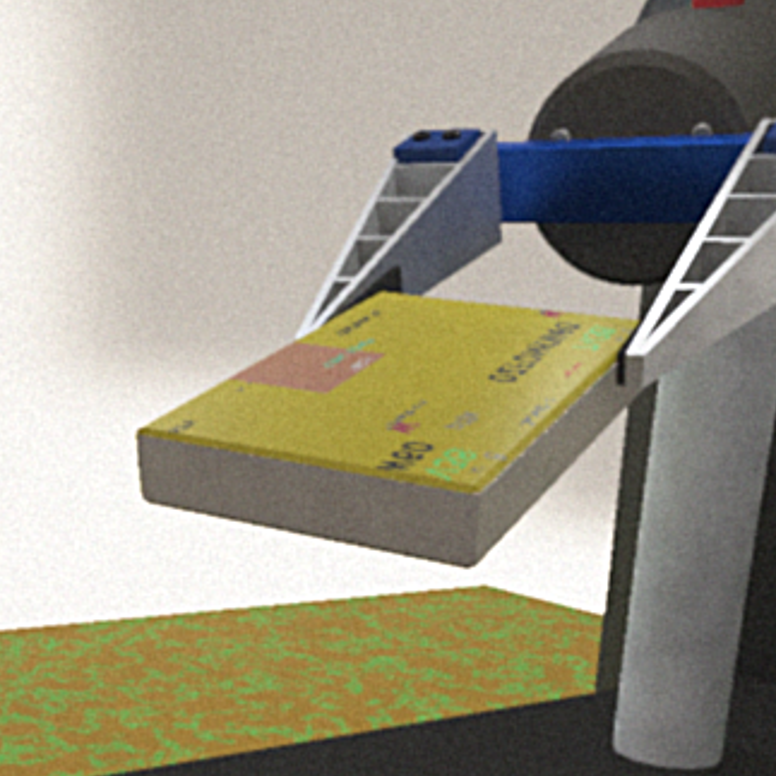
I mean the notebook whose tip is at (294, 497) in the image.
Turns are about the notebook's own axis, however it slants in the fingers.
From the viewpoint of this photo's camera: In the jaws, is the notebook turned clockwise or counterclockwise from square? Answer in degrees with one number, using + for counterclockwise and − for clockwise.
-4.2

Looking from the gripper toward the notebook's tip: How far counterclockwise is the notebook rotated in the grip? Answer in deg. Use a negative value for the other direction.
4.2

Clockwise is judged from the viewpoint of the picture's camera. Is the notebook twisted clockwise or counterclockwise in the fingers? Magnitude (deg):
Clockwise, 4.2 degrees

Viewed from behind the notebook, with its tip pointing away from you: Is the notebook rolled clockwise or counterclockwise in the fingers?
Counterclockwise
